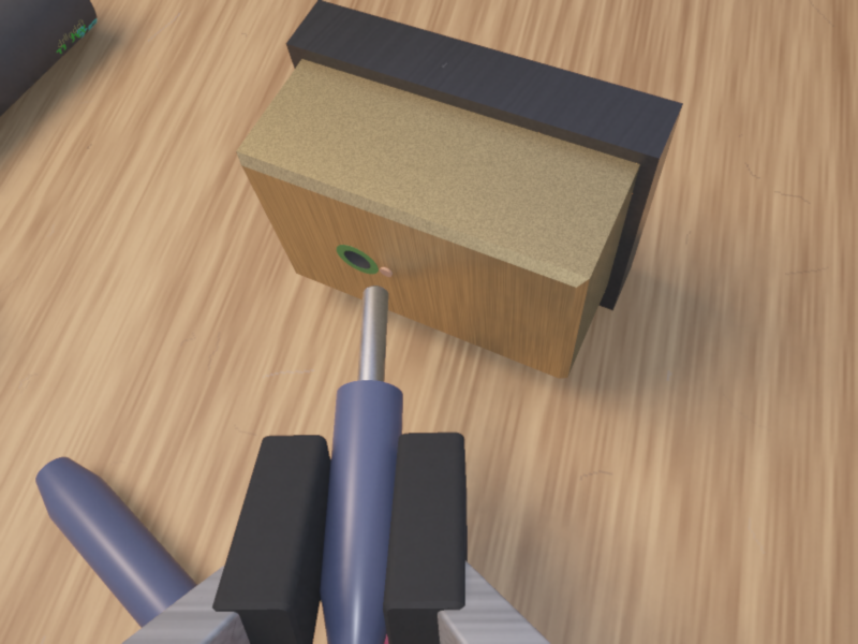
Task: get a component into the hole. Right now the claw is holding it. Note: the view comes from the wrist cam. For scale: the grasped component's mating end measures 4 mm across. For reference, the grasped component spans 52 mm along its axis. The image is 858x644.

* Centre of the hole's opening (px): (357, 259)
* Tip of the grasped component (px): (376, 290)
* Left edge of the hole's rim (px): (344, 251)
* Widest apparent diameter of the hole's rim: 31 px
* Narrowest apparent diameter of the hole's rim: 12 px
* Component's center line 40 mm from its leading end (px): (361, 551)
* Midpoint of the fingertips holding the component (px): (367, 466)
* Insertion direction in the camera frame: [0.43, -0.83, 0.36]
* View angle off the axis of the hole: 67.4°
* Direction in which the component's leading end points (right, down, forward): [0.00, -0.85, 0.52]
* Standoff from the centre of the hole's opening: 2.4 mm
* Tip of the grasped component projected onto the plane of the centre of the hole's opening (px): (383, 278)
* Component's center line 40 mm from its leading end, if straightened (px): (240, 528)
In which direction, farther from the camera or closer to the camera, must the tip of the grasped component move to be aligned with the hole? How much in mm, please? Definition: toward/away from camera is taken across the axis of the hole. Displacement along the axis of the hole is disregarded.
Closer, 1.3 mm
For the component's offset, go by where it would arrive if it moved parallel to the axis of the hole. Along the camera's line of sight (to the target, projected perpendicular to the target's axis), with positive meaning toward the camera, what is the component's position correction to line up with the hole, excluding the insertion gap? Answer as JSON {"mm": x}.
{"mm": 1.3}
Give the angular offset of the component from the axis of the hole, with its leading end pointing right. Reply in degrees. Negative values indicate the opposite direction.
-21.3
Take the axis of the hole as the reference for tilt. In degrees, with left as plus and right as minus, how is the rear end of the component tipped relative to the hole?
-21.3°
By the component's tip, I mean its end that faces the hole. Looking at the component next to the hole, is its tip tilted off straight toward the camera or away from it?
Its tip is tilted off away from the camera.
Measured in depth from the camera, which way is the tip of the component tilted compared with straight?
Away from the camera
